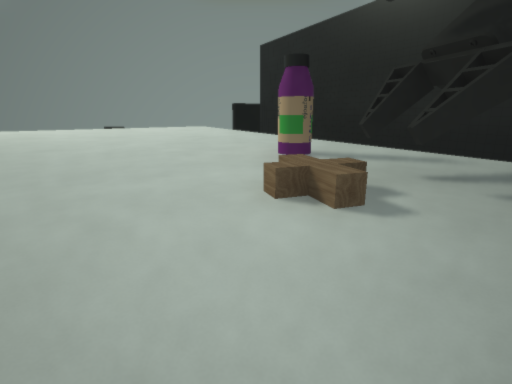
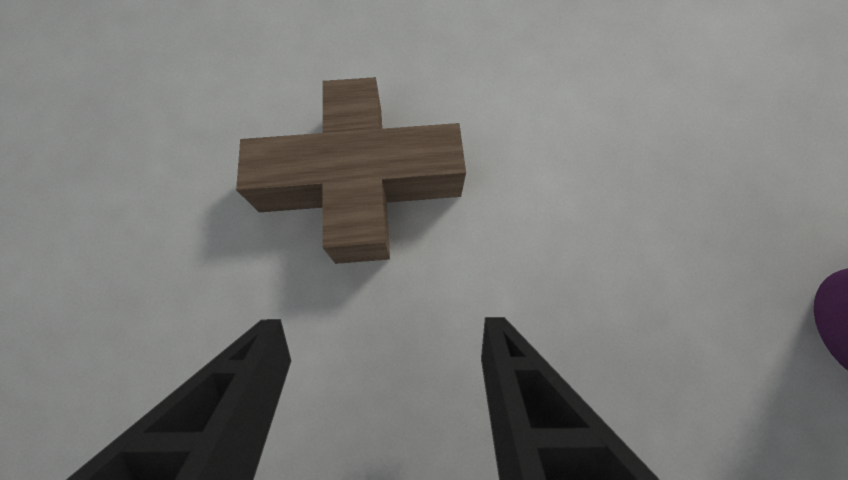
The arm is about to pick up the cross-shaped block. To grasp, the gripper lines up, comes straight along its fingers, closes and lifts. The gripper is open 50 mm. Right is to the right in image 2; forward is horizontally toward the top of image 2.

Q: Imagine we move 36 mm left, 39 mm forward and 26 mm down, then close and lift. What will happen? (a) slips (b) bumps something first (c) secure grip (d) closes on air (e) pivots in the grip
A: b
